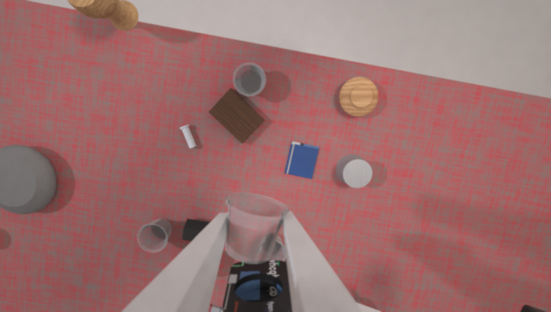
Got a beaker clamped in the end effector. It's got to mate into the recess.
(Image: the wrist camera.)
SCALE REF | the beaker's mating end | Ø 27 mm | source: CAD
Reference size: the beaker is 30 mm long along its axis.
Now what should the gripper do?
Tilt the beaker's tail end 13 deg to the left and 2 deg further from the camera, pivoting on its leading end. Shift the beaker 6 mm to the right and 1 mm further from the camera. Then push it straight in.
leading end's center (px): (247,250)
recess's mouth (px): (258,286)
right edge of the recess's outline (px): (282,284)
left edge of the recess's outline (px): (234,288)
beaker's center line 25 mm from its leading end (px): (256,211)
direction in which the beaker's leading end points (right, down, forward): [-0.21, 0.96, 0.16]
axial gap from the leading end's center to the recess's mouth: 24 mm
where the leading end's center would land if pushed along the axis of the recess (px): (249,288)
